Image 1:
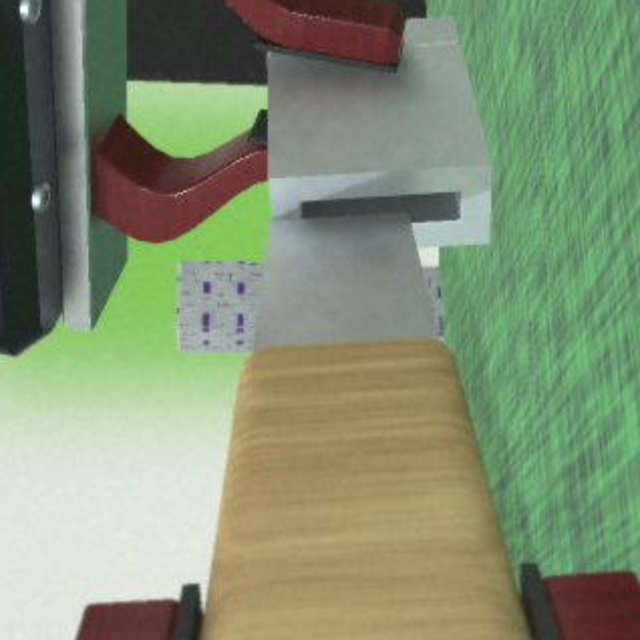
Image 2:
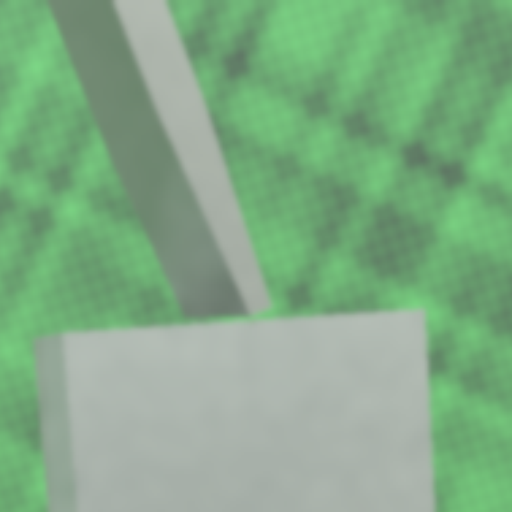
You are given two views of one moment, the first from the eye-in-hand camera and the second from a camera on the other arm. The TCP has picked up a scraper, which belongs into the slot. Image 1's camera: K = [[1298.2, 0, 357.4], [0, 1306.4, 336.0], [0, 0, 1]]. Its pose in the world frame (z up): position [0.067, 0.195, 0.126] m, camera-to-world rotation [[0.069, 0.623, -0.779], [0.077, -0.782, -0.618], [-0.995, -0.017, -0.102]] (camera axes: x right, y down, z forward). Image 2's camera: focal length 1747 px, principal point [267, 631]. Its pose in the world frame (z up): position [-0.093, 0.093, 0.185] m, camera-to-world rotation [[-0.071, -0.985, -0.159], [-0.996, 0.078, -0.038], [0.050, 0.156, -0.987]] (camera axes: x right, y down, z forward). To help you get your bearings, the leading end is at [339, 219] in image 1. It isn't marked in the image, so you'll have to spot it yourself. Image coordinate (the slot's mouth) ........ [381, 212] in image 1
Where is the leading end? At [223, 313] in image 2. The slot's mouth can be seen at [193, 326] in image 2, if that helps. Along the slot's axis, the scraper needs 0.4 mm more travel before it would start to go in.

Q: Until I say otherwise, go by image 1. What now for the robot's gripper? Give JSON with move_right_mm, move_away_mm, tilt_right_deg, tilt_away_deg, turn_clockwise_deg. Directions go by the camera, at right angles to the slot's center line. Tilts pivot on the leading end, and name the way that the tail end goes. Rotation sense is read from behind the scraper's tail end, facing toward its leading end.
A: {"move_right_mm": 6.3, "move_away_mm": -0.2, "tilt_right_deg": 0, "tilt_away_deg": 18, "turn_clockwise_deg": 0}
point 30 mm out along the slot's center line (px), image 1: [398, 342]
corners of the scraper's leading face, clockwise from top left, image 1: [270, 220], [407, 212], [407, 218], [270, 226]
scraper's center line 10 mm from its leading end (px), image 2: [131, 85]
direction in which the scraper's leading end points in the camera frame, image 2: [0.37, 0.90, 0.22]
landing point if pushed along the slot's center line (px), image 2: [223, 323]
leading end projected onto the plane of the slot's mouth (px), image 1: [339, 217]
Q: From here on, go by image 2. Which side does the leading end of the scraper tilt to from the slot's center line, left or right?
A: right
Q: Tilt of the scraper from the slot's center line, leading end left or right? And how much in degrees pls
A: right, 18°
